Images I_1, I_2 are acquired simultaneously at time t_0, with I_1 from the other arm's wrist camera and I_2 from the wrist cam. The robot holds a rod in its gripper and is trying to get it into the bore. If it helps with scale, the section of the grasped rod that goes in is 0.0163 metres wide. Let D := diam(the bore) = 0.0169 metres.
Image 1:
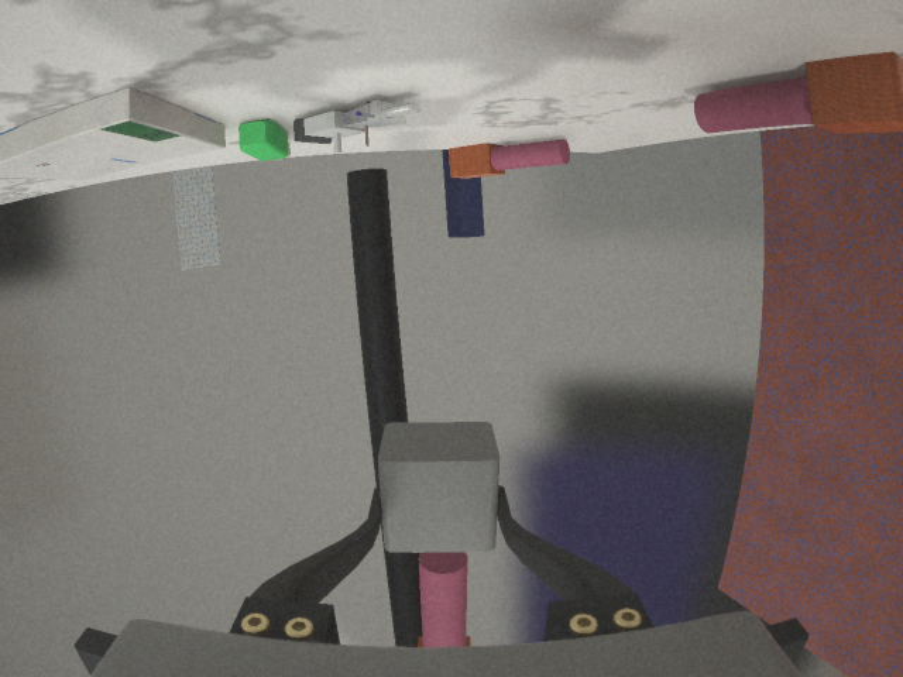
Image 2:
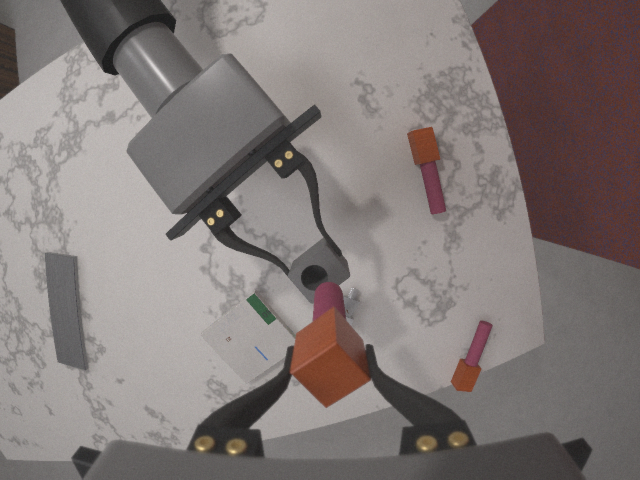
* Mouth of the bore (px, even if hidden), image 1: [429, 529]
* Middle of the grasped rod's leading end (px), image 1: [443, 558]
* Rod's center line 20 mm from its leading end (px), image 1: [443, 600]
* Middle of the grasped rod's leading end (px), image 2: [328, 295]
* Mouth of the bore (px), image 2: [314, 278]
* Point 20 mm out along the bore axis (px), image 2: [313, 288]
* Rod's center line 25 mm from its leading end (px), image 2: [329, 312]
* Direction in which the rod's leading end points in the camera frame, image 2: [0.01, -0.21, 0.98]
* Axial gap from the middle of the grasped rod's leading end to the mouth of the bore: 18.6 mm
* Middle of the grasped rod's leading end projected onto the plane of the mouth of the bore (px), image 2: [328, 284]
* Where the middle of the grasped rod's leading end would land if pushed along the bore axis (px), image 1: [442, 513]

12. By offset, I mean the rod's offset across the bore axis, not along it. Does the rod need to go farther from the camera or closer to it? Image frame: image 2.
Closer to the camera, by 4.1 mm.

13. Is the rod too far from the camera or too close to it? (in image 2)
Too far from the camera, by 4.1 mm.

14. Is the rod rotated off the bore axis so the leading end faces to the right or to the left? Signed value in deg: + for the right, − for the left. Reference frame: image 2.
0
